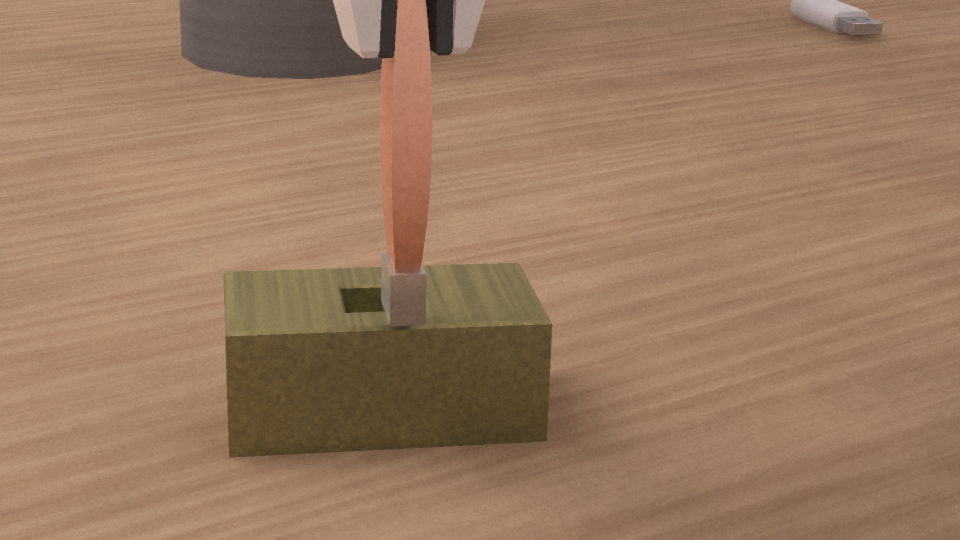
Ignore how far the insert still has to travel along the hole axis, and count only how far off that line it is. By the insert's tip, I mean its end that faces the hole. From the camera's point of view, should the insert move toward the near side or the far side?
Toward the far side.
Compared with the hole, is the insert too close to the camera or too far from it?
Too close
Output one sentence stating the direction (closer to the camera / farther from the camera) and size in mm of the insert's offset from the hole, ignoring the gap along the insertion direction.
The insert is 12.3 mm closer to the camera.
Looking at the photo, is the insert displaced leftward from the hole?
No
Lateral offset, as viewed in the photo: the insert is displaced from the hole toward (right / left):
Right
